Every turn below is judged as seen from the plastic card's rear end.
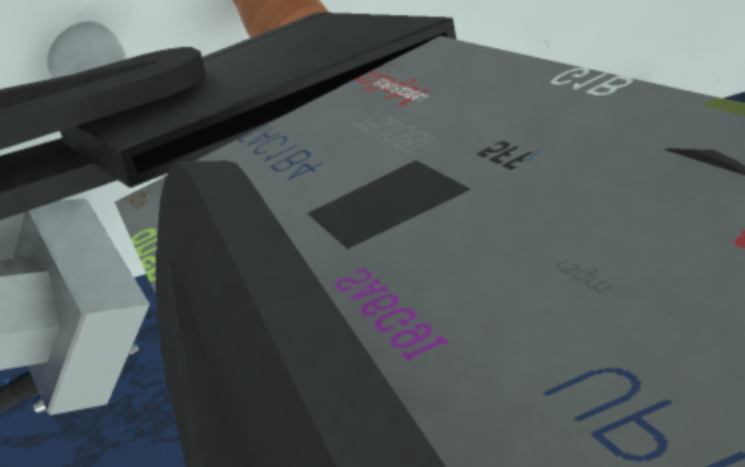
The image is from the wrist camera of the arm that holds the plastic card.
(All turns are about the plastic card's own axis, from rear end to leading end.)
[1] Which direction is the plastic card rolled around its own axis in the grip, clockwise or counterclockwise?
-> counterclockwise
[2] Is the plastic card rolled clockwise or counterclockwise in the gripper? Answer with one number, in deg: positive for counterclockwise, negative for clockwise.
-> 27
